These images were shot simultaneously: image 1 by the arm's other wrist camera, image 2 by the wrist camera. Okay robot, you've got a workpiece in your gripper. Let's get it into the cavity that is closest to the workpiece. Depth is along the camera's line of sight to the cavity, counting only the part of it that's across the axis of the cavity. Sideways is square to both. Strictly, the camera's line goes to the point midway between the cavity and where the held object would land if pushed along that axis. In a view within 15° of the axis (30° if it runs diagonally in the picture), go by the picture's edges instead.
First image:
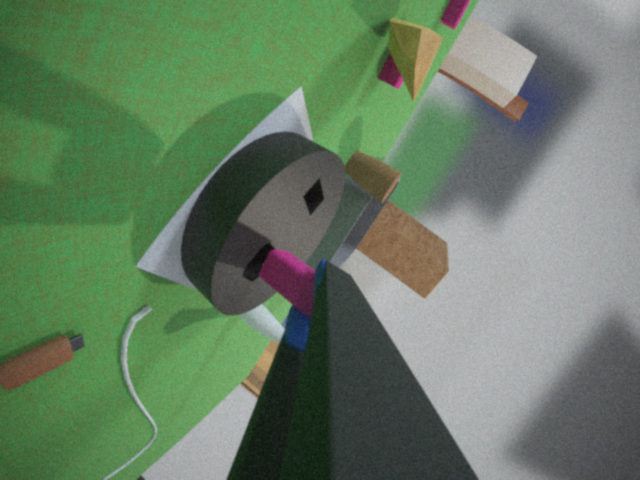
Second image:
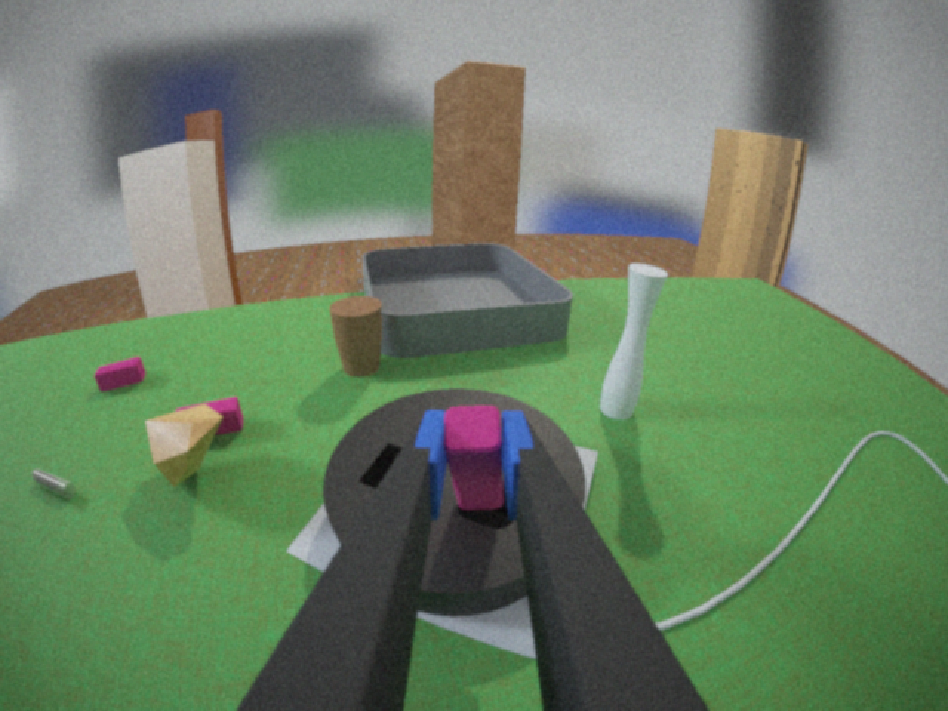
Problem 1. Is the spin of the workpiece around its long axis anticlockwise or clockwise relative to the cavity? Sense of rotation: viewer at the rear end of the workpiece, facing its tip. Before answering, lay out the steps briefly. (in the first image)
Across its tip, its midline runs from [267, 275] to [279, 251]
Matched to the cavity, that would run from [264, 274] to [282, 252]
So it's rolled about 22° anticlockwise
Final answer: anticlockwise
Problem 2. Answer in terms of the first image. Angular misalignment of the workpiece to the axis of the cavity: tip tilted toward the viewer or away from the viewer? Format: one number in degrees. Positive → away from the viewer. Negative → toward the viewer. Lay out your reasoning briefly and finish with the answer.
If it were straight, the workpiece would be seen about 68° from end-on
It's seen about 56° from end-on
Its rear end leans 68 - 56 = 12° toward the viewer, so its tip points away from the viewer
Final answer: 12
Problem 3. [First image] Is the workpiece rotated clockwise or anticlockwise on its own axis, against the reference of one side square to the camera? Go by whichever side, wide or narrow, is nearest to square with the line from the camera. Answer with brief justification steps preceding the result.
Across its tip, its midline runs from [267, 275] to [279, 251]
Square to the camera, that would run from [264, 274] to [282, 252]
So it's rolled about 20° anticlockwise
Final answer: anticlockwise
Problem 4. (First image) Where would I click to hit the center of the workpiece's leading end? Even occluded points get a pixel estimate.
[273, 263]
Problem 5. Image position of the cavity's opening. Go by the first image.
[260, 262]
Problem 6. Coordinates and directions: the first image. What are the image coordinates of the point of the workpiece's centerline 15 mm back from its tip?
[294, 280]
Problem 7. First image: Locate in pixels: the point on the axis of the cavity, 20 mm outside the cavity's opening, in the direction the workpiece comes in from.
[290, 287]
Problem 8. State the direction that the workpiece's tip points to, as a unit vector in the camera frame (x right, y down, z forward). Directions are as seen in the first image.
[-0.74, -0.48, 0.48]
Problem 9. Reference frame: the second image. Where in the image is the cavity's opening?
[490, 501]
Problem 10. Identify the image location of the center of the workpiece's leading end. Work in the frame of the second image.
[480, 489]
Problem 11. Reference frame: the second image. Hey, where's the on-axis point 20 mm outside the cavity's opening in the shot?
[492, 466]
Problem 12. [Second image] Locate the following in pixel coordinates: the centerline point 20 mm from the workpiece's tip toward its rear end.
[476, 462]
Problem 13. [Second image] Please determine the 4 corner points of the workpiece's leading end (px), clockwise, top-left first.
[461, 473], [499, 472], [500, 506], [460, 508]
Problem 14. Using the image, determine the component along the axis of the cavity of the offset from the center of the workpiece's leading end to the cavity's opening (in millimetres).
5.5
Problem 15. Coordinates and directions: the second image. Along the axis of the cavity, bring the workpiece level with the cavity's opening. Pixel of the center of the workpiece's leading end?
[480, 498]
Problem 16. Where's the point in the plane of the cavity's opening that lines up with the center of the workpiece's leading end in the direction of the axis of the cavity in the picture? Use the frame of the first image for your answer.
[265, 256]
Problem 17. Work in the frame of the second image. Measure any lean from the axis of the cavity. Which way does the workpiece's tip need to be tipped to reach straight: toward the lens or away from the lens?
Toward the lens, by 11°.
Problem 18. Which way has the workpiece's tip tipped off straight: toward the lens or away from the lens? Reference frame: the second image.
Away from the lens, by 11°.
